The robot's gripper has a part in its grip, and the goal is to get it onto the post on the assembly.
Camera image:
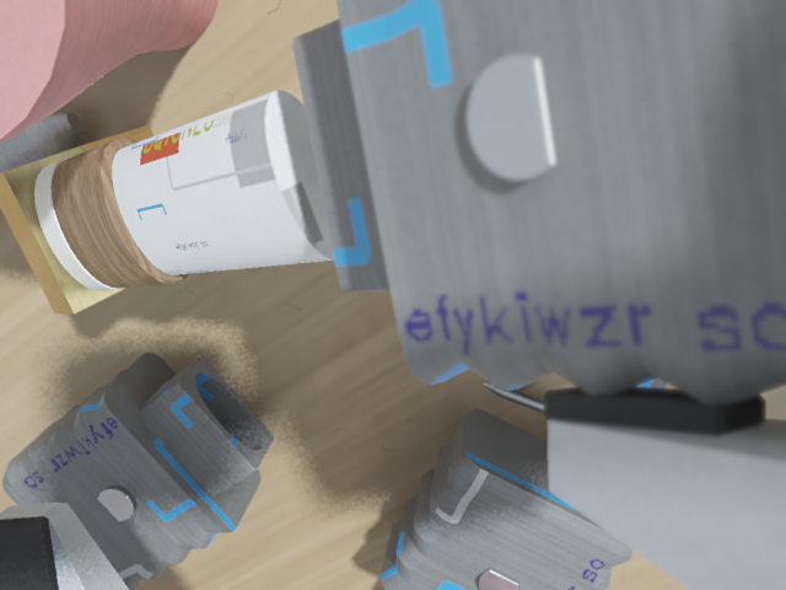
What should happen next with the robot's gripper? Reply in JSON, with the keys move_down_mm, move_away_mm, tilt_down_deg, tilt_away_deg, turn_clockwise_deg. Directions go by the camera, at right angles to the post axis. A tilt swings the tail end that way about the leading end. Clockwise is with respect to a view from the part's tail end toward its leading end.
{"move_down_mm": 0.4, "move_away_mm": -0.3, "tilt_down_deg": 0, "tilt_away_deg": 0, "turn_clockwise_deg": -12}

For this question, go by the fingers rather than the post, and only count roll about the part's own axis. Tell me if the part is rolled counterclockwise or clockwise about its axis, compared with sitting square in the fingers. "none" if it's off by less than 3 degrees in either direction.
Counterclockwise

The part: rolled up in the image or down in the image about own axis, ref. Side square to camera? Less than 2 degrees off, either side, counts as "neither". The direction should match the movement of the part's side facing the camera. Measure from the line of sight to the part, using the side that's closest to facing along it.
Up

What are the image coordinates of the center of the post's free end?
[309, 177]

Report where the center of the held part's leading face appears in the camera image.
[365, 161]

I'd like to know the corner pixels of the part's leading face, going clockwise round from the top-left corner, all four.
[288, 37], [390, 37], [430, 264], [339, 294]

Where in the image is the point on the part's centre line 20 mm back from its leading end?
[506, 129]

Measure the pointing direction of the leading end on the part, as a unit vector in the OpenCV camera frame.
[-0.71, 0.02, 0.71]

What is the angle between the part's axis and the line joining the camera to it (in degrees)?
44

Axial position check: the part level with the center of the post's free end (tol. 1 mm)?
No

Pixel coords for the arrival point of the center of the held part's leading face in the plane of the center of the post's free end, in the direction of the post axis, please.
[310, 173]

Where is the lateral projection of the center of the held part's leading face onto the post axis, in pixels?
[364, 165]

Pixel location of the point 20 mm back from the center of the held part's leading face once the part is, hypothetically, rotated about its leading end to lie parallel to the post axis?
[506, 128]
